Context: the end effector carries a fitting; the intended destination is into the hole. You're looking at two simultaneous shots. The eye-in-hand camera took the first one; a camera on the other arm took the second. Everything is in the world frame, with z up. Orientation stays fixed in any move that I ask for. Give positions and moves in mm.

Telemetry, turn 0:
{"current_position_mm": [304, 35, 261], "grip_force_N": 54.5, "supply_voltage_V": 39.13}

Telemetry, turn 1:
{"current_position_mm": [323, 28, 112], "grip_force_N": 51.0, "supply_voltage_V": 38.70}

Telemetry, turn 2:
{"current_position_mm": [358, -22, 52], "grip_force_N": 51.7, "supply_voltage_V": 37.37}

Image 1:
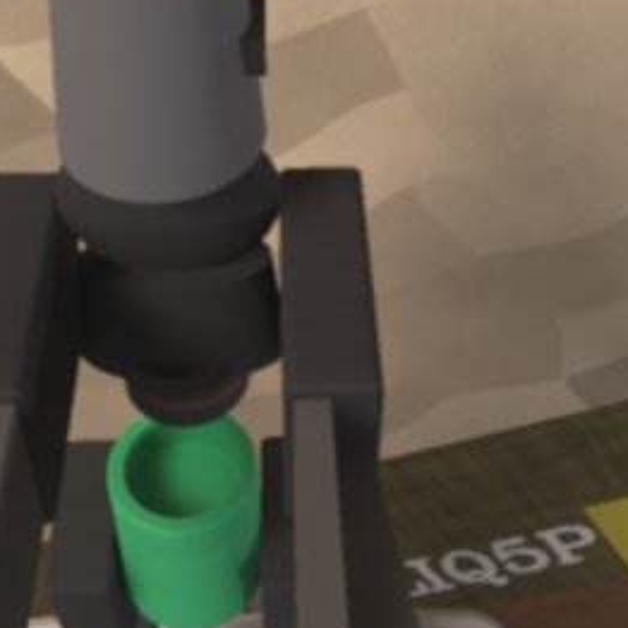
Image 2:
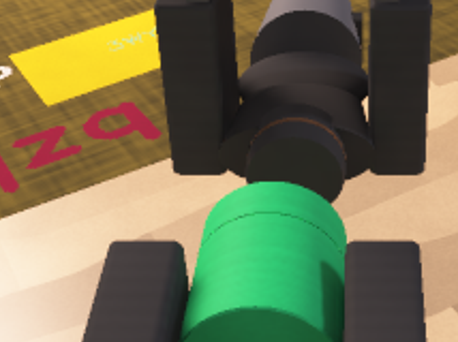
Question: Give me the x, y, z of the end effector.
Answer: [358, -22, 52]
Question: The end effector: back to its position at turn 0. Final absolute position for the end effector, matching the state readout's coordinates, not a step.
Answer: [304, 35, 261]
